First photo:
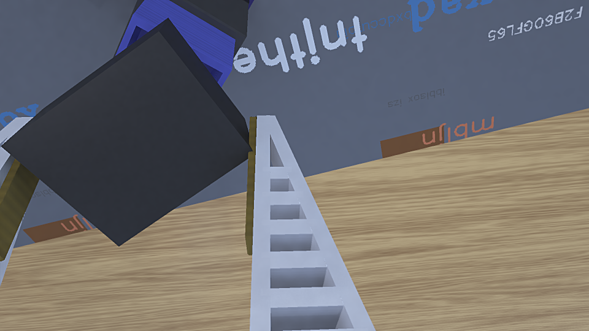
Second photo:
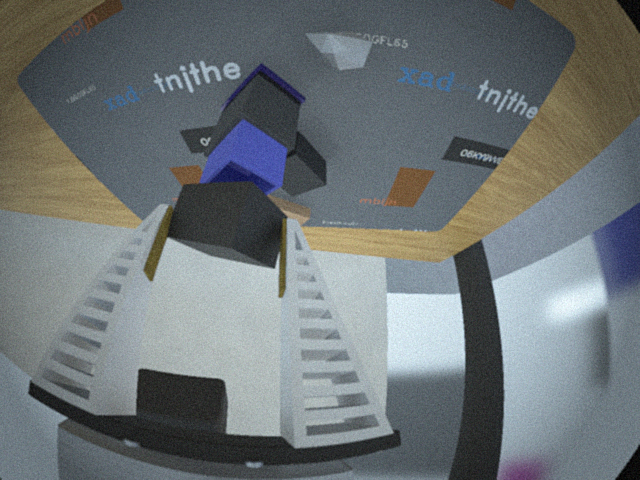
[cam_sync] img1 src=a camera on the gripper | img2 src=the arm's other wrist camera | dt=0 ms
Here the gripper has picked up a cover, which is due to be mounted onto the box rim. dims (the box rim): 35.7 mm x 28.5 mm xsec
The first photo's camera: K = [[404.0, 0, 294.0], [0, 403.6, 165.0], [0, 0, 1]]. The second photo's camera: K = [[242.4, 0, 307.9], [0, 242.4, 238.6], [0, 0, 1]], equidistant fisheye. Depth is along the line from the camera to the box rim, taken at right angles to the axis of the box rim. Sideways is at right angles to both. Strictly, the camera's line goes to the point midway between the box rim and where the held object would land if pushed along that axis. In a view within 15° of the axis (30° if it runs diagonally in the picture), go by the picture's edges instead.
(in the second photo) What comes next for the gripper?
Tilt the cover's back end 6° to the right and 12° toward the viewer, pivoting on its leading end. Turn it 25° anticlockwise, as seen from its back end. Move the cover 1 mm to the left and 2 mm away from the viewer. Then slide it straight on.

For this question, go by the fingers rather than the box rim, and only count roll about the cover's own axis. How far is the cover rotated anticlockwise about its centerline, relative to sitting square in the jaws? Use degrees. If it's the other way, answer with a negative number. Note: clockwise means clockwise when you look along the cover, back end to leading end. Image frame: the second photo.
+33
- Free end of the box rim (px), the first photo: (158,94)
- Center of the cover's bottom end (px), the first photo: (149,113)
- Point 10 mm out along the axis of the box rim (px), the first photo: (151,111)
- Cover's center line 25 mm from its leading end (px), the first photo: (137,148)
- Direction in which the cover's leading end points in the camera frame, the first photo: [-0.20, -0.43, 0.88]
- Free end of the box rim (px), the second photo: (236,188)
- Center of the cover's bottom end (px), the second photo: (235,199)
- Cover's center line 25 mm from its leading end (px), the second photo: (219,251)
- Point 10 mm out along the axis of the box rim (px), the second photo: (232,205)
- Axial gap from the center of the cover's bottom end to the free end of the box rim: 8 mm
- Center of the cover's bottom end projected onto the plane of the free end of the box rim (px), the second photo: (238,186)
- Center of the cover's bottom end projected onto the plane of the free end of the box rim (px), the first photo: (155,100)
